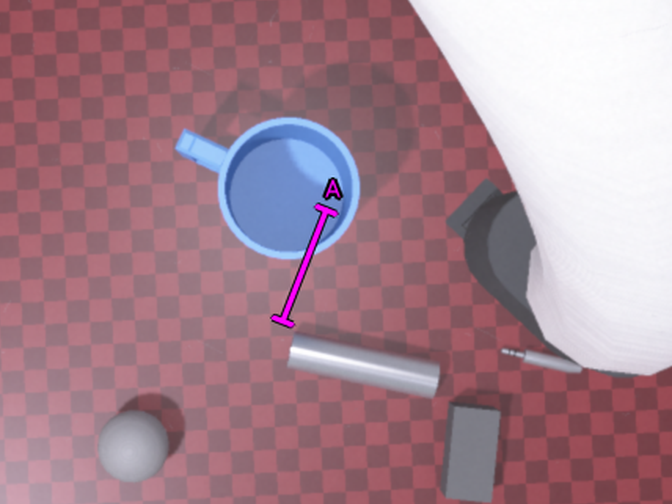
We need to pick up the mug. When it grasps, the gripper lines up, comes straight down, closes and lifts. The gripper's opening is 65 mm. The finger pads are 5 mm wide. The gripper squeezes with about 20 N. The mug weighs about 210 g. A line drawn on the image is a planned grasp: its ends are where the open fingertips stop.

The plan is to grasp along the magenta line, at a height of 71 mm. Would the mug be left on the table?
No
